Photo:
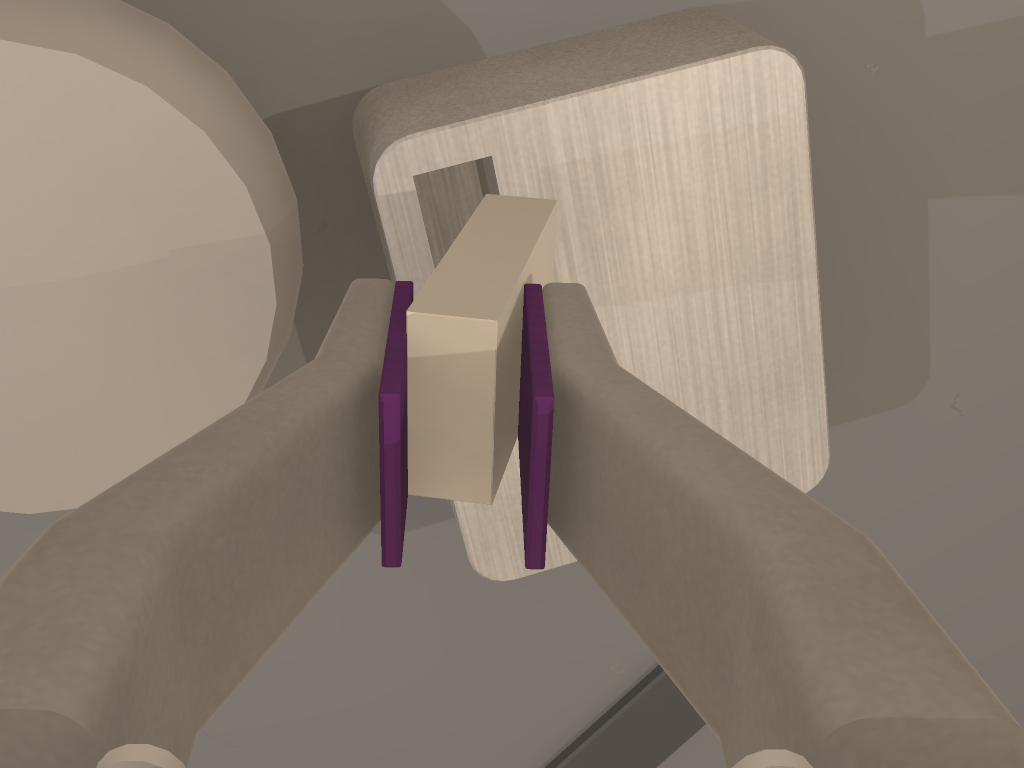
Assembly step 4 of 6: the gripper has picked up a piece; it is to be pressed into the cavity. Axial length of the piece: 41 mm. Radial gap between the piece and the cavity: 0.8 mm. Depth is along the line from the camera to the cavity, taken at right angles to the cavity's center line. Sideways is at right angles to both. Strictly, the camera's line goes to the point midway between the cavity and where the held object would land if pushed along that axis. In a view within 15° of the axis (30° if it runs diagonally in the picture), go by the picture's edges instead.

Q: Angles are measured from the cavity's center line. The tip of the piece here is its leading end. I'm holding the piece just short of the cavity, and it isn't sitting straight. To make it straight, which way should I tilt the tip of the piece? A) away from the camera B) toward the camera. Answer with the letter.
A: B
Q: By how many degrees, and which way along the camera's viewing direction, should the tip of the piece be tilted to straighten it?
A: 13° toward the camera
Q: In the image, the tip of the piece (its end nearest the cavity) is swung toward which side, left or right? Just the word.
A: right
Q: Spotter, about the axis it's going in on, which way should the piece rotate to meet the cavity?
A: Counterclockwise
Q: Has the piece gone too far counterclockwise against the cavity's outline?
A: No
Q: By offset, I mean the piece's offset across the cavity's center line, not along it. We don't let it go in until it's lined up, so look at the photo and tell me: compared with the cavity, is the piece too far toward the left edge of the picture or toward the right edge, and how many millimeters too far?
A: Toward the right edge, 3.9 mm
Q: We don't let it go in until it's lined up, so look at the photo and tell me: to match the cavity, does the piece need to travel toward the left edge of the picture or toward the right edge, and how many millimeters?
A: Toward the left edge, 3.9 mm
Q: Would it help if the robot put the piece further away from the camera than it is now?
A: No
